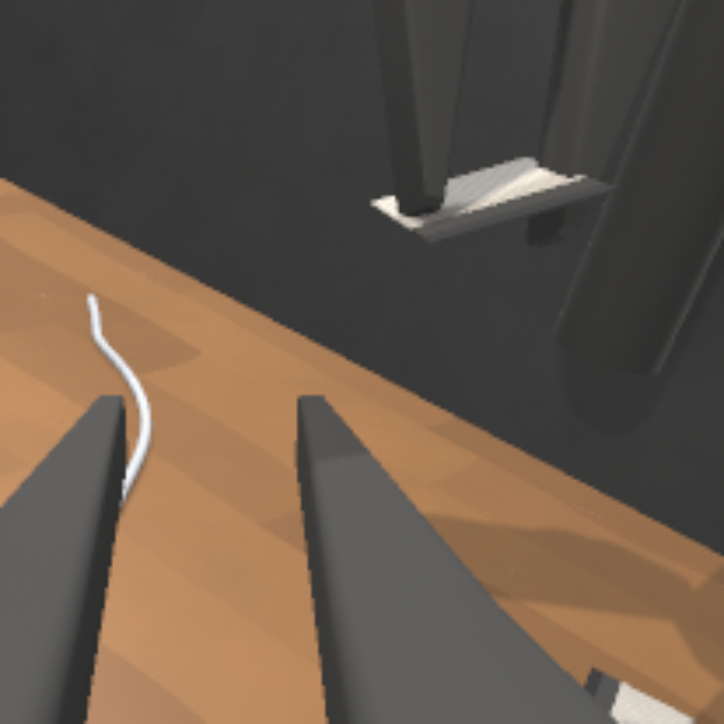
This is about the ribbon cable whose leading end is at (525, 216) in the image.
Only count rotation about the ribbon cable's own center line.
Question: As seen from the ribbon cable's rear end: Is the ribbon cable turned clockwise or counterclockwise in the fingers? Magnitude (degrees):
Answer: 27.7 deg clockwise
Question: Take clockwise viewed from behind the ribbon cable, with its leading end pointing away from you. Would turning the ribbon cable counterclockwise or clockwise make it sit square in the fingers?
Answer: Counterclockwise
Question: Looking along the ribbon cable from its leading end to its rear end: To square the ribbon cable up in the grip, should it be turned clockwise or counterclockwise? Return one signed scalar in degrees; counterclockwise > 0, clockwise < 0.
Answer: -27.7
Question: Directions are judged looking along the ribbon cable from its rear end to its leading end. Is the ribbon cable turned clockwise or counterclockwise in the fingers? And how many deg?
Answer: 27.7 deg clockwise
